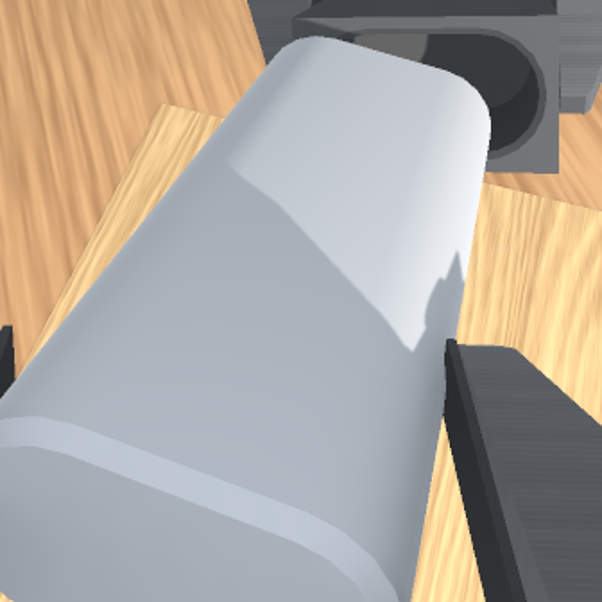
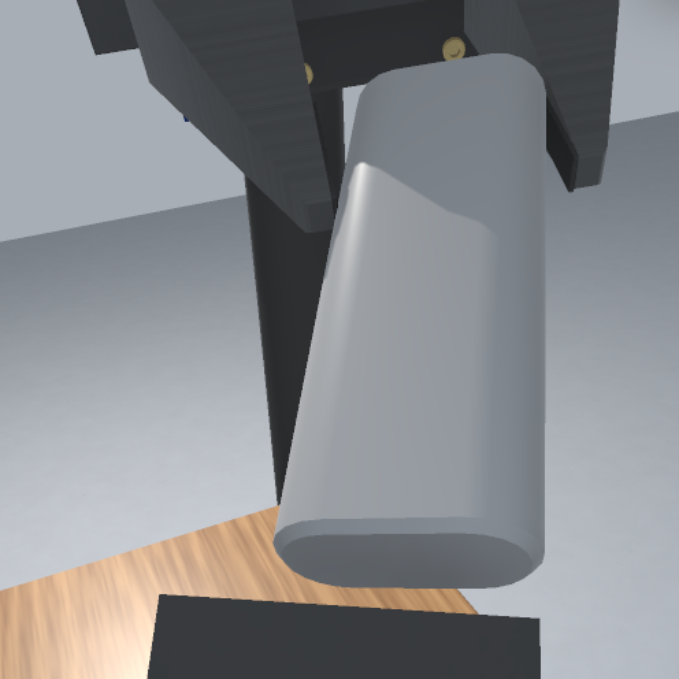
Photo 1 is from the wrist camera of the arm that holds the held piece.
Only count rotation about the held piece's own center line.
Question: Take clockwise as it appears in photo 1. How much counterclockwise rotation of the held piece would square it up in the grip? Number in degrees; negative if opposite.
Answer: 10
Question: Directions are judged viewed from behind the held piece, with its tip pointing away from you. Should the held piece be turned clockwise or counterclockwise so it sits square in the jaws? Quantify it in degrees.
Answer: 10° counterclockwise
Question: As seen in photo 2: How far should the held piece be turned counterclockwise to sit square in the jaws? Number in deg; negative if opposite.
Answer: -10
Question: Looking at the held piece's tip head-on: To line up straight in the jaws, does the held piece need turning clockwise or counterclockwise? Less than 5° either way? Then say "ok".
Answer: clockwise
